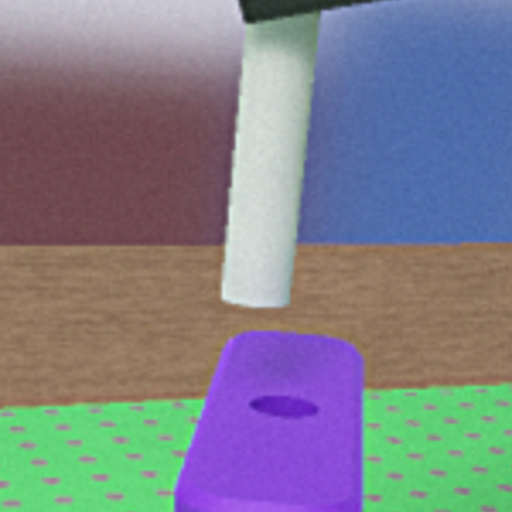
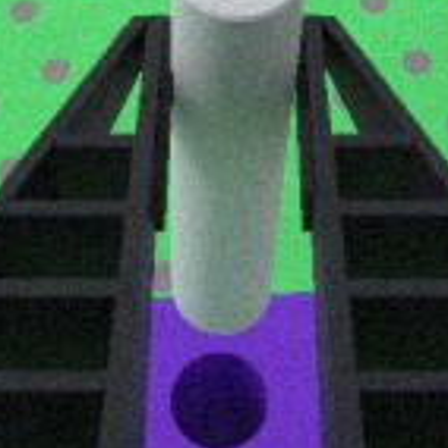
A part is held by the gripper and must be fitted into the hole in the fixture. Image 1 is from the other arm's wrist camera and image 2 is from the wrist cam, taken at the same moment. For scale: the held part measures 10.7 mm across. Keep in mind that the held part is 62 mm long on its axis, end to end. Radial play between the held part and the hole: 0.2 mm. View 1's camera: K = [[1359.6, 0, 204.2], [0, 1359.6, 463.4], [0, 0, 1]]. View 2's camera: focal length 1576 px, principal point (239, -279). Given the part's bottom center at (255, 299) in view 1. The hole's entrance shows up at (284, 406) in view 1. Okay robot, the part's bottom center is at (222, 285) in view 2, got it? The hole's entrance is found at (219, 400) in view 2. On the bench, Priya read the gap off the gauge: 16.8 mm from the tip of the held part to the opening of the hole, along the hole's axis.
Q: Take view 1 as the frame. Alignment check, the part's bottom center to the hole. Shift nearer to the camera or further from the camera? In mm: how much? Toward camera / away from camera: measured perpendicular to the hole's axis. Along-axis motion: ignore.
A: nearer, 0.9 mm

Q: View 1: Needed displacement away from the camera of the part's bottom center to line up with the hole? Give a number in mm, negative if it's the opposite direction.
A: -0.9

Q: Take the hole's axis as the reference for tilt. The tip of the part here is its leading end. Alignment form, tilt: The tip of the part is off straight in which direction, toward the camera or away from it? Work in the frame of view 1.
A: The tip is off straight by 2° toward the camera.

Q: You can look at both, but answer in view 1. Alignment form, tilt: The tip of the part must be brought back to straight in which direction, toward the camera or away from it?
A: The tip must be brought back 2° away from the camera.

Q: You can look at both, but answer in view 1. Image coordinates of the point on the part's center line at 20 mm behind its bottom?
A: (268, 169)

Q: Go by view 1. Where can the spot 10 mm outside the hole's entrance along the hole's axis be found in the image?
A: (289, 346)

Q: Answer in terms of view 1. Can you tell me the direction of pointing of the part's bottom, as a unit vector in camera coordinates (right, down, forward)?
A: [-0.09, 0.94, 0.33]

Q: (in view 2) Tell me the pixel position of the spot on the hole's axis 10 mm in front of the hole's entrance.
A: (218, 366)

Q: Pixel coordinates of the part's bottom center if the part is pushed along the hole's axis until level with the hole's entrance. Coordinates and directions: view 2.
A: (223, 347)

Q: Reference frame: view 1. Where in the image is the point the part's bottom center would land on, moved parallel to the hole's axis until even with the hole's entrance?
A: (246, 401)

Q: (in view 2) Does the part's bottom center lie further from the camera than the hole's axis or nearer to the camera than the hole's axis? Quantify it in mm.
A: further, 6.1 mm

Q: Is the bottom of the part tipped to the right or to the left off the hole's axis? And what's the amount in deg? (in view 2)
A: left, 2 deg
